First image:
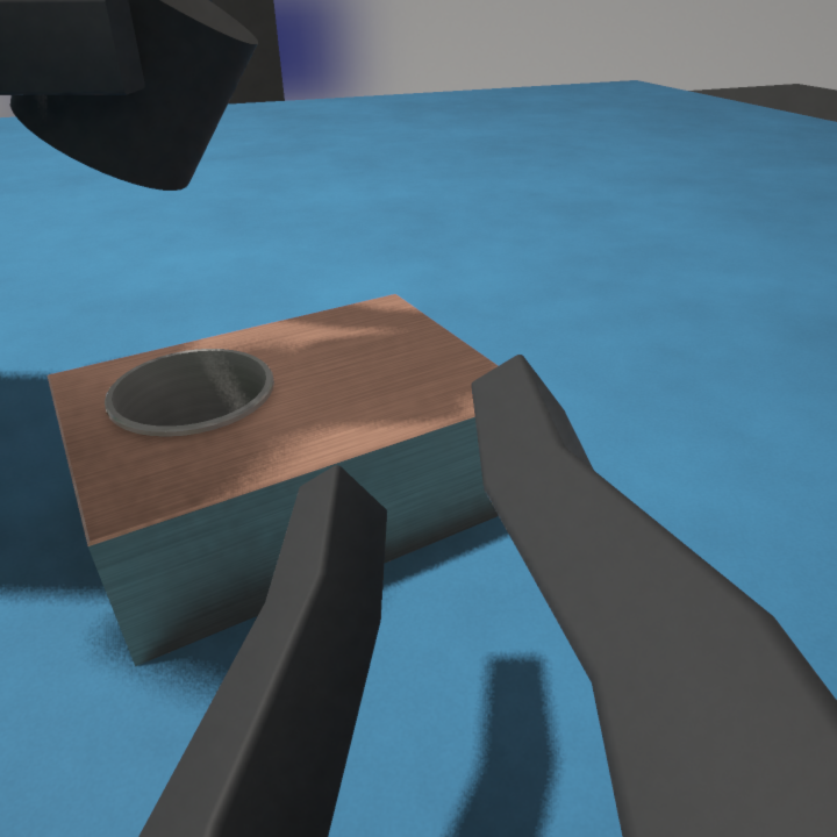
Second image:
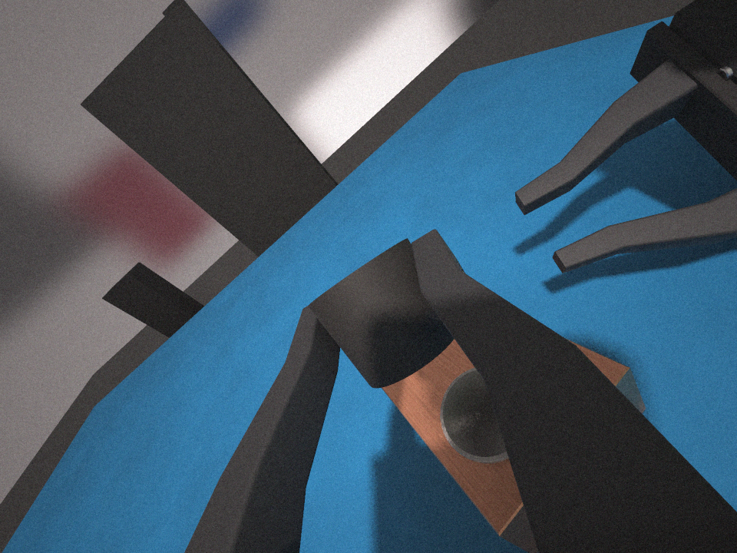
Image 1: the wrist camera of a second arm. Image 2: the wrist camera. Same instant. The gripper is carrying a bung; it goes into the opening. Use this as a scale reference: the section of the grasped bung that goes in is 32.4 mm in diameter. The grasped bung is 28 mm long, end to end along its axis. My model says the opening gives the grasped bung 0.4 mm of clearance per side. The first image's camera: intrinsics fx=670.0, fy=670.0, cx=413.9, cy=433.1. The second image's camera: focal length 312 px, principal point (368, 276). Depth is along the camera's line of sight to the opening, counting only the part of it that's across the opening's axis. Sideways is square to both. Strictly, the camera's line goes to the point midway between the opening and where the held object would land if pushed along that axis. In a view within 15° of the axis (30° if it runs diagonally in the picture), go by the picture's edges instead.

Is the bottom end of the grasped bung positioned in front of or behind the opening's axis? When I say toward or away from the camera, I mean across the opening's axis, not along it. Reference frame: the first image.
behind
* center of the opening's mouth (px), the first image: (190, 385)
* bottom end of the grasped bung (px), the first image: (106, 142)
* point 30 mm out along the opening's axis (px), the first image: (160, 253)
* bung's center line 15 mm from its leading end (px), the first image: (132, 61)
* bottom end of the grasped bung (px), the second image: (413, 353)
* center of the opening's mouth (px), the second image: (482, 408)
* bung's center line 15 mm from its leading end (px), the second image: (383, 310)
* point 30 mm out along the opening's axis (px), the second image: (444, 371)
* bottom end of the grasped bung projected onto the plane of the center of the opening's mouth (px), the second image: (485, 423)
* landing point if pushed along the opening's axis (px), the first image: (167, 384)
